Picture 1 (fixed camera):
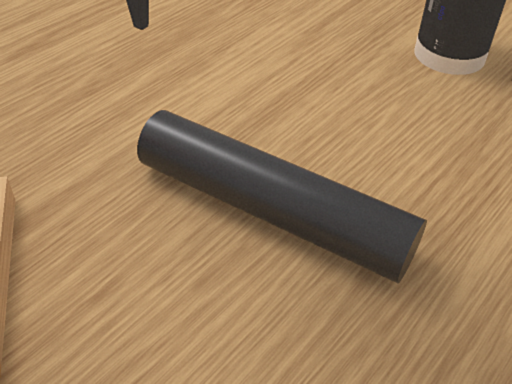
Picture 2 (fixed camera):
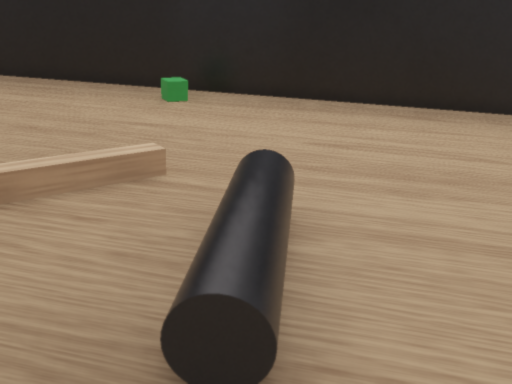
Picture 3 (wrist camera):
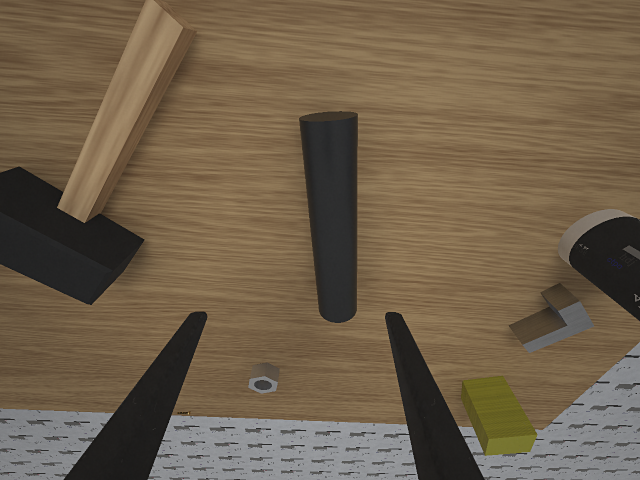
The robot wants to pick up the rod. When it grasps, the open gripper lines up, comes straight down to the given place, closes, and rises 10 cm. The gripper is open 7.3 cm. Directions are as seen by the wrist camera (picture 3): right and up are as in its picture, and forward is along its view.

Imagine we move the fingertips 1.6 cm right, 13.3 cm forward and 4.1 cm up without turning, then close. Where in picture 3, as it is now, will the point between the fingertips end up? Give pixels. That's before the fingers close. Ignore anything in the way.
[327, 228]

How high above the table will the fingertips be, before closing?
1.7 cm

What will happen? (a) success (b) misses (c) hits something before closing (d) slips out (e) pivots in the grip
a
